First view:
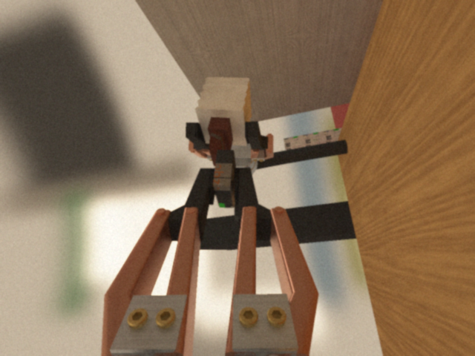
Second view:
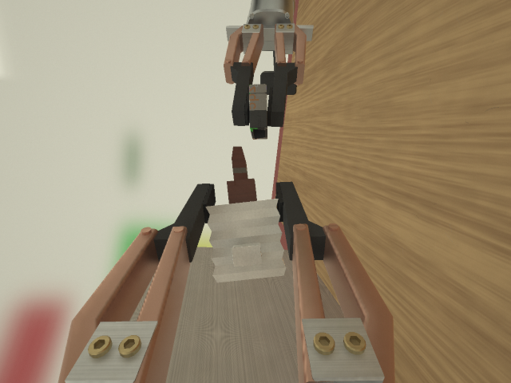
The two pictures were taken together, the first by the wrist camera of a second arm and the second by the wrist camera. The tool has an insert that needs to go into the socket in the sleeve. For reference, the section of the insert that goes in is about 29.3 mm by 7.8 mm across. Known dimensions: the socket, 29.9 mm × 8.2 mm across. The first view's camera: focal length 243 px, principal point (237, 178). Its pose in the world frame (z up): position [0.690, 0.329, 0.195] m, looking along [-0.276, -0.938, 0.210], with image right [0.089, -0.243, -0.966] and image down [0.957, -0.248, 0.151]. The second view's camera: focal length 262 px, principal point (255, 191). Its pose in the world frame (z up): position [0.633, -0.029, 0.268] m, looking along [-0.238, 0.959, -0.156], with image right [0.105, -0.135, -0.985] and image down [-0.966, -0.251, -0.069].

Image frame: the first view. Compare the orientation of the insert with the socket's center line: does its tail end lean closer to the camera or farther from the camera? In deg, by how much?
Closer, 1°

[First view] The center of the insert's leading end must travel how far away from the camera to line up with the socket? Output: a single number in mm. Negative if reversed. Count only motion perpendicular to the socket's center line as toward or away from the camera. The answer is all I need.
-18.3

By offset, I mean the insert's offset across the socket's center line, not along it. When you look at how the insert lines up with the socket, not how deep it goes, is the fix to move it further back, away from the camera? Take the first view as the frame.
No

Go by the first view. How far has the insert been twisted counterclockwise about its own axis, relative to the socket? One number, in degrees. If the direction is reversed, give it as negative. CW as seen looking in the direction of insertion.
-2

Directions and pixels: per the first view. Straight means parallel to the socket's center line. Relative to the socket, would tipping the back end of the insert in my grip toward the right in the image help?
No

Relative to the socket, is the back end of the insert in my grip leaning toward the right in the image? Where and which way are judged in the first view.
Yes

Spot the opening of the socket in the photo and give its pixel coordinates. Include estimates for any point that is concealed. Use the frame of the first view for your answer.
(227, 163)

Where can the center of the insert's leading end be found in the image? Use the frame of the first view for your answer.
(214, 160)

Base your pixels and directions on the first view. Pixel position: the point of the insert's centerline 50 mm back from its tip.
(225, 117)

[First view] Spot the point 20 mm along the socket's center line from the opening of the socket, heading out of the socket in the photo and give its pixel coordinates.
(230, 142)

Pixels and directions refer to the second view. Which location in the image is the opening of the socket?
(259, 134)

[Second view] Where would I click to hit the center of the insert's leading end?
(238, 149)

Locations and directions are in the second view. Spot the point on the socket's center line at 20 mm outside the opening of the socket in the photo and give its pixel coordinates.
(260, 161)

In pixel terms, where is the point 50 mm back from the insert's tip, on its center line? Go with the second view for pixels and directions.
(246, 224)

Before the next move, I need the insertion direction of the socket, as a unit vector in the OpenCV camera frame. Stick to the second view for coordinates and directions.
[-0.02, -1.00, 0.03]

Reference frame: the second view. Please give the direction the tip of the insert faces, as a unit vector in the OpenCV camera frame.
[-0.11, -0.99, 0.03]

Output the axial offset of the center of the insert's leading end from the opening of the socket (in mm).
13.5 mm

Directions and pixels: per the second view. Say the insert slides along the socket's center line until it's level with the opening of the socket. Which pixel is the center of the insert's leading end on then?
(238, 128)

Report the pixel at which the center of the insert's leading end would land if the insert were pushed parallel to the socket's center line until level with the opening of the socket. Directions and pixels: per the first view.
(212, 173)
